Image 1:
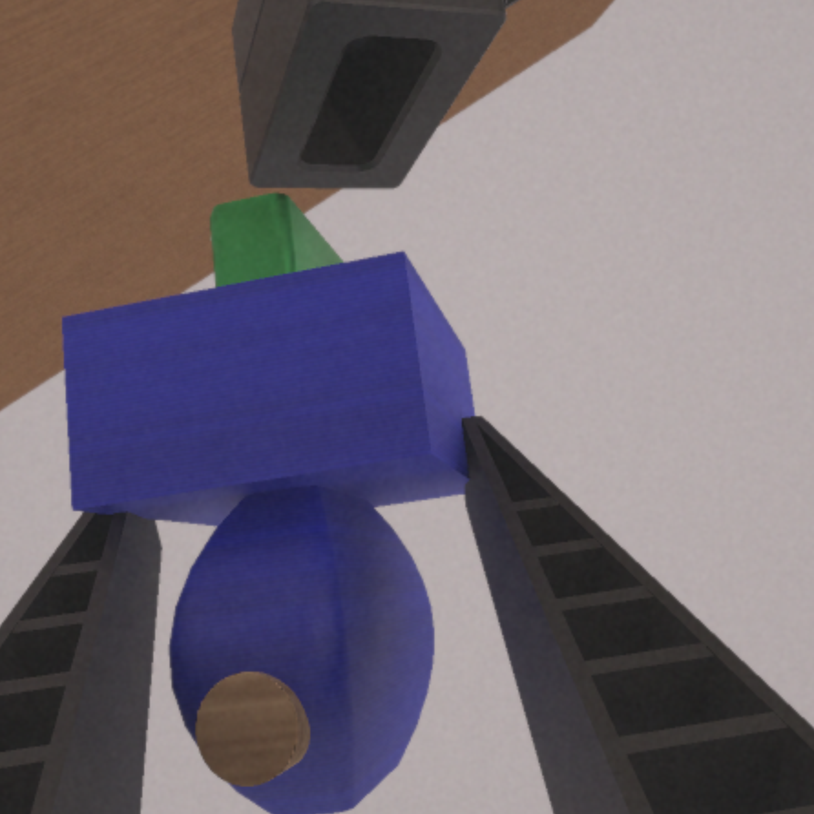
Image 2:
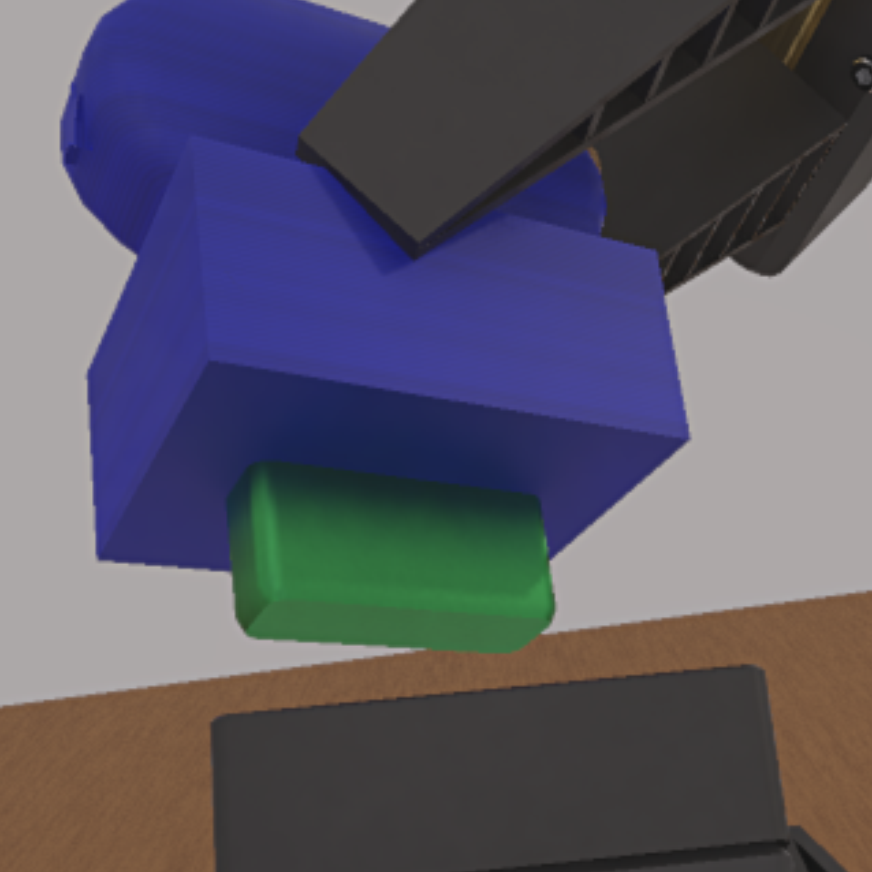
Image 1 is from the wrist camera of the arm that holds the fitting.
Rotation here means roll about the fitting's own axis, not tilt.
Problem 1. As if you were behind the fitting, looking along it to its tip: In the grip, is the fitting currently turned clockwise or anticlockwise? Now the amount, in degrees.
Anticlockwise, 15°
